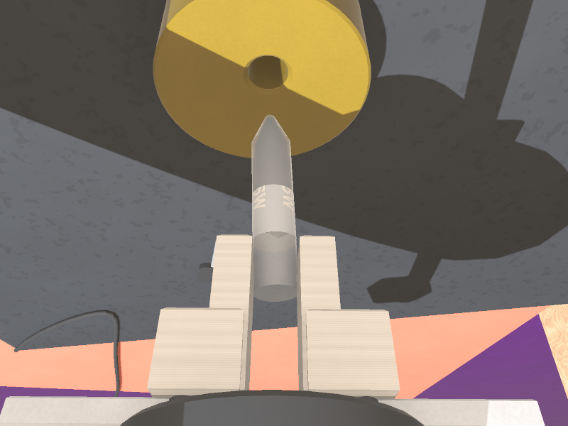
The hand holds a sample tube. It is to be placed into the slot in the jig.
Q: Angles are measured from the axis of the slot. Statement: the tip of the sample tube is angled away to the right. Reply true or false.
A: false

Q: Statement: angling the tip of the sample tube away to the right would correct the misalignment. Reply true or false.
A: true

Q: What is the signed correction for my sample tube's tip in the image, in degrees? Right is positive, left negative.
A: 2°

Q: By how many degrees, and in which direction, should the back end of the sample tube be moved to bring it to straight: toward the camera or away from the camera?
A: 5°, toward the camera

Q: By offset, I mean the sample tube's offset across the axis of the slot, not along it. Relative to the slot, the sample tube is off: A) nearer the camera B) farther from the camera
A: B

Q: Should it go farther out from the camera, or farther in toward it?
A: Farther in toward the camera, 9.3 mm.

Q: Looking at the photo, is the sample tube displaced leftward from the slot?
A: No

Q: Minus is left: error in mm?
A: 0.7 mm

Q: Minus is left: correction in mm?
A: -0.7 mm
